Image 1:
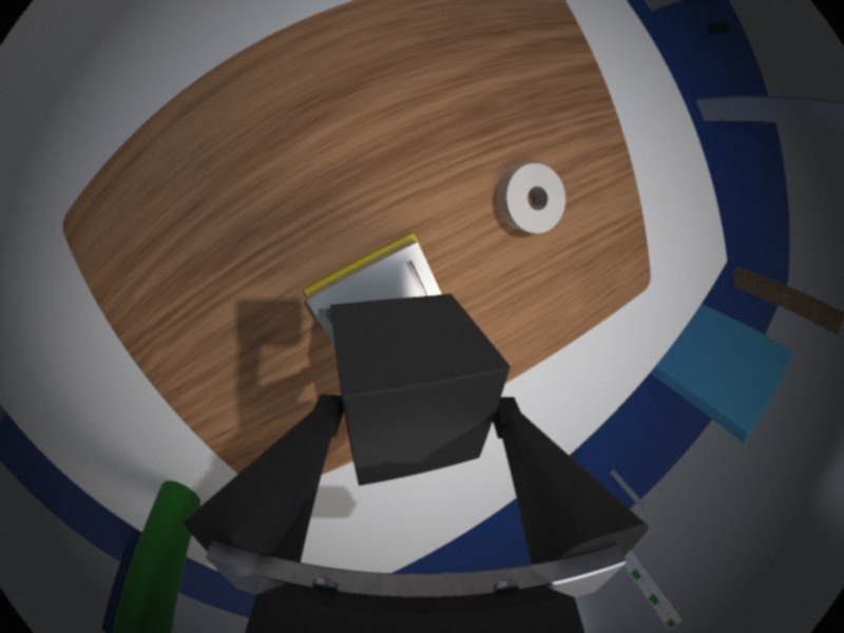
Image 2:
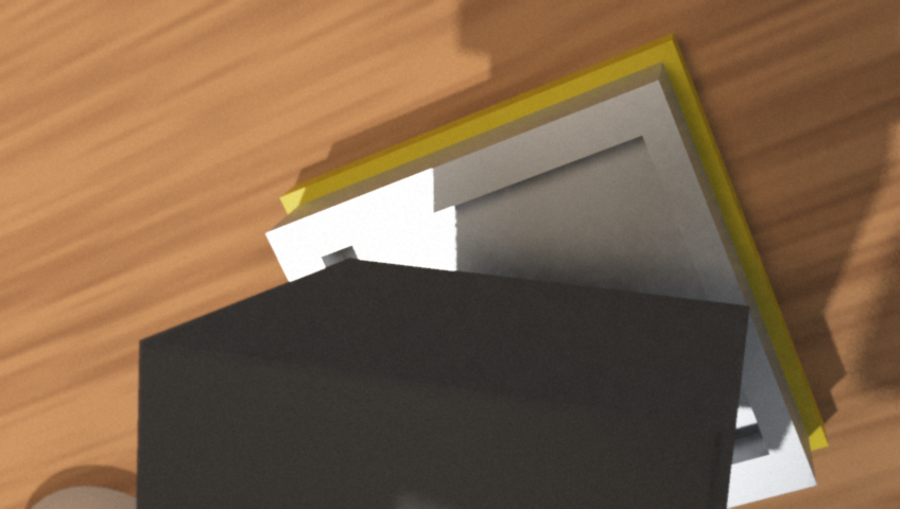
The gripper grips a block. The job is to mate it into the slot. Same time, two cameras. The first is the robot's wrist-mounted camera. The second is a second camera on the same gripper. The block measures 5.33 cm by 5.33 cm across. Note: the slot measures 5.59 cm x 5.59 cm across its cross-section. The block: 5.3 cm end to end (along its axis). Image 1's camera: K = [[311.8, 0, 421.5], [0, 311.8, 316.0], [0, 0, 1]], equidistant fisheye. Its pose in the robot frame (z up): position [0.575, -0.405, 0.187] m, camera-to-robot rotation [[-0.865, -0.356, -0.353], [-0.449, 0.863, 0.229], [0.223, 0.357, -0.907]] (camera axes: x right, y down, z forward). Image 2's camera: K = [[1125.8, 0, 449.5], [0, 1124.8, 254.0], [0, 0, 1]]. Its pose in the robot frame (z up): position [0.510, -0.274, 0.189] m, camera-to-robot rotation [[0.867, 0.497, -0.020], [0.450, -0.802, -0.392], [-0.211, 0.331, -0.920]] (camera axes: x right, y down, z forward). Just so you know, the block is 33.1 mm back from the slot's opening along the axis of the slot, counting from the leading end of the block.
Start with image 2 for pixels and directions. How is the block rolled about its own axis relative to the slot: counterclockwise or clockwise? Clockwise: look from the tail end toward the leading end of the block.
Clockwise
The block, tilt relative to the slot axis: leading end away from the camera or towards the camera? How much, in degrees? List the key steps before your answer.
If it were straight, the block would be seen about 32° from end-on
It's seen about 23° from end-on
Its tail end leans 32 - 23 = 9° towards the camera, so its leading end points away from the camera
So: 9° away
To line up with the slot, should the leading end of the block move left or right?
Left
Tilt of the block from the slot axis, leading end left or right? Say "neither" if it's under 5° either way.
Right
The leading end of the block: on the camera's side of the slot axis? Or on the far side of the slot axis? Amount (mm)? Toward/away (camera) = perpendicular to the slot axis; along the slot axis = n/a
1.7 mm to the far side
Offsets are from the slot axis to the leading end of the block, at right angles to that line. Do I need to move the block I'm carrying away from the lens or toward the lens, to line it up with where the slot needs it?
I need to move it toward the lens.
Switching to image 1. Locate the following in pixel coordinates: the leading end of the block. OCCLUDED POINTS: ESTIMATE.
(391, 347)
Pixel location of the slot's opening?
(388, 325)
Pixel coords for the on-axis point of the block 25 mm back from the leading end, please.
(405, 383)
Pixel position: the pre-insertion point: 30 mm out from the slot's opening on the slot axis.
(396, 348)
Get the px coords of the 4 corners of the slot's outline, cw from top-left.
(320, 307), (411, 260), (449, 340), (368, 381)
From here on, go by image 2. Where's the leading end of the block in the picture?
(525, 473)
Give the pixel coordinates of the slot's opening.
(541, 354)
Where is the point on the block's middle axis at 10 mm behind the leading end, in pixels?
(507, 499)
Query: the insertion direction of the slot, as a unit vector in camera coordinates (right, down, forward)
[0.21, -0.33, 0.92]
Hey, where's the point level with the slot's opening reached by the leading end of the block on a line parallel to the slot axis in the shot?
(555, 368)
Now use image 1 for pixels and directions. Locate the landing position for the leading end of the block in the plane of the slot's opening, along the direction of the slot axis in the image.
(383, 321)
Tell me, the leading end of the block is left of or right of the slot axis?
Left
